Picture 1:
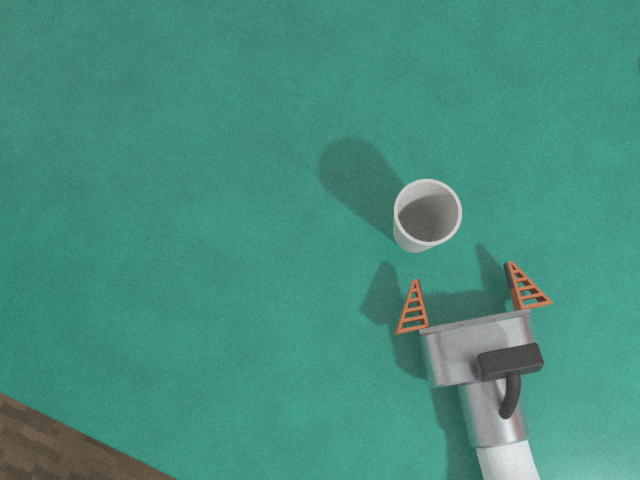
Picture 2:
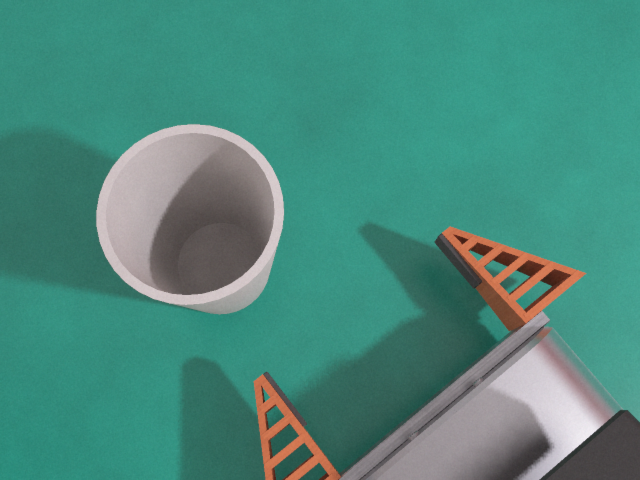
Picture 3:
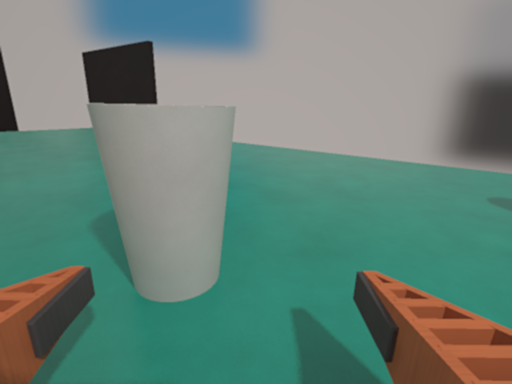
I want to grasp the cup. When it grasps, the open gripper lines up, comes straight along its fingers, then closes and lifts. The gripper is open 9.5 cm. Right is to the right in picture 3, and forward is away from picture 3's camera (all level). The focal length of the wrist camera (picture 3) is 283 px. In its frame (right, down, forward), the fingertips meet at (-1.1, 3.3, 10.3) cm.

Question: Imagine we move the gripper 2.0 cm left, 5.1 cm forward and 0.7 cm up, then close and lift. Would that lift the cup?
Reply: Yes.

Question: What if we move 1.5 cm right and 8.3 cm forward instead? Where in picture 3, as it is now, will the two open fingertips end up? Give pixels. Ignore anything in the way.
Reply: (186, 204) and (334, 207)

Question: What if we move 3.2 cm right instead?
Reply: (182, 282) and (441, 286)

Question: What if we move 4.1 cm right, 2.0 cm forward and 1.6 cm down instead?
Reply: (215, 285) and (425, 289)

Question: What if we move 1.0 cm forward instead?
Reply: (107, 265) and (345, 269)

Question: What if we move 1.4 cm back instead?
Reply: (68, 307) and (369, 312)

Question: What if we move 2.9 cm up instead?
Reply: (80, 205) and (364, 210)
